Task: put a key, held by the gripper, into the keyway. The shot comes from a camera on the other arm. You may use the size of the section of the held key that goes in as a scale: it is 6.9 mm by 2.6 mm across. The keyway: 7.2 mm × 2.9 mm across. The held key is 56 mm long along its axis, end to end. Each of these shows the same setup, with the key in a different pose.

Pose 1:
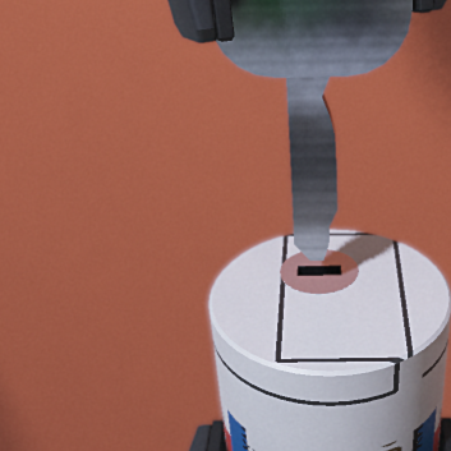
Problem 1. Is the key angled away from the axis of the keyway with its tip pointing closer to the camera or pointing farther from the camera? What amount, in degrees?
closer, 2°
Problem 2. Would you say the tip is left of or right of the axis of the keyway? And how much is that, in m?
left, 0.0003 m
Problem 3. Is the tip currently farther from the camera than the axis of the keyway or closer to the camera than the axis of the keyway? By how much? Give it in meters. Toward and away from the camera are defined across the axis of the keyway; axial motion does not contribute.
closer, 0.0031 m
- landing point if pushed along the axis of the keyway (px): (317, 282)

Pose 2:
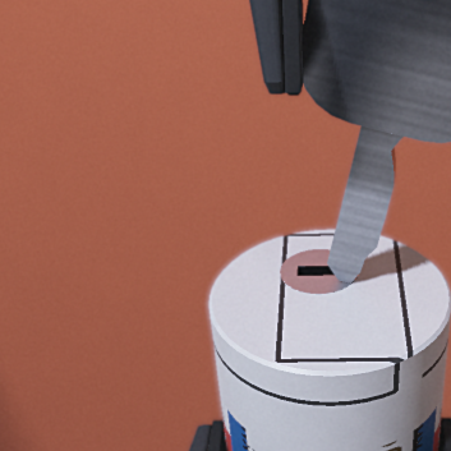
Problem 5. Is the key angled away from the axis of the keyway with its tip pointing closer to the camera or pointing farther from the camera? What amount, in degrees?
farther, 10°
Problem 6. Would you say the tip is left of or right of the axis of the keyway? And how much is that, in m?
right, 0.0043 m
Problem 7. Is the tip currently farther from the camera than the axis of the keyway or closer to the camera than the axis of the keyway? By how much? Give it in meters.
closer, 0.0025 m
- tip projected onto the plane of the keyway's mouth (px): (345, 279)

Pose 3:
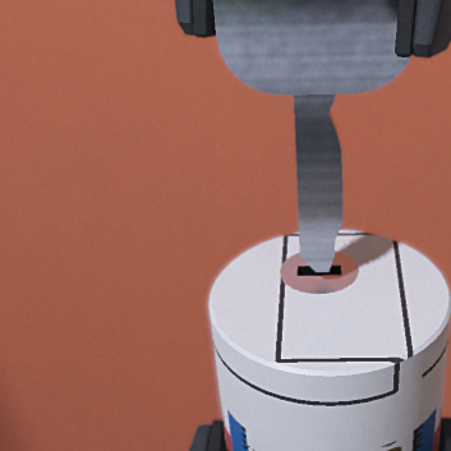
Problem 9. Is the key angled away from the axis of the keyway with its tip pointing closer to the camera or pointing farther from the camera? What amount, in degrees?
closer, 1°
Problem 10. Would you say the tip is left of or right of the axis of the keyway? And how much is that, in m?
right, 0.0005 m
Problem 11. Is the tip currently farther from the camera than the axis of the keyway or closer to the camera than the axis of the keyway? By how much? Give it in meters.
closer, 0.0027 m
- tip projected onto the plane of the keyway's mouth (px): (322, 280)
